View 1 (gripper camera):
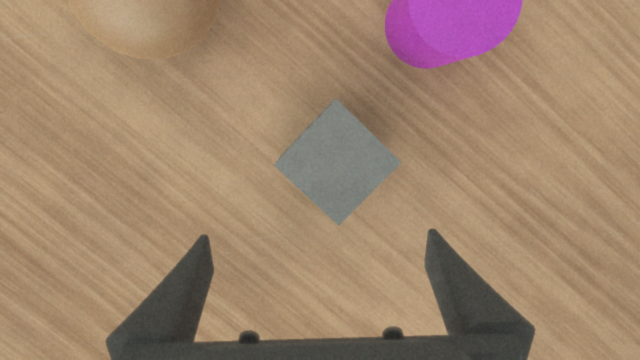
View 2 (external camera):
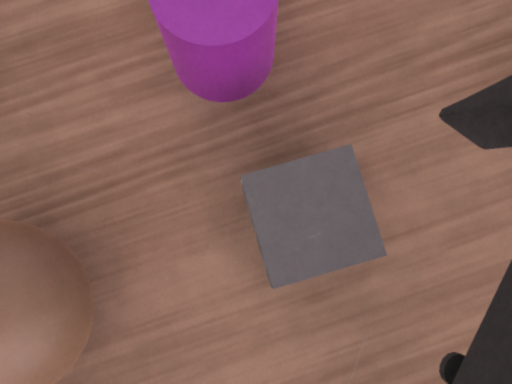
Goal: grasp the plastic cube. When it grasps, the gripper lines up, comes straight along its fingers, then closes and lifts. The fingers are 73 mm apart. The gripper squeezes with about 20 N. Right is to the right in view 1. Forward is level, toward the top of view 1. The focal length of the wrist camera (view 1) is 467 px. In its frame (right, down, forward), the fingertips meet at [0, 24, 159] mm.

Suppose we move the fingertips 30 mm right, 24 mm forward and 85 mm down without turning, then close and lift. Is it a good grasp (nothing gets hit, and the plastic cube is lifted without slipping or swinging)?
No
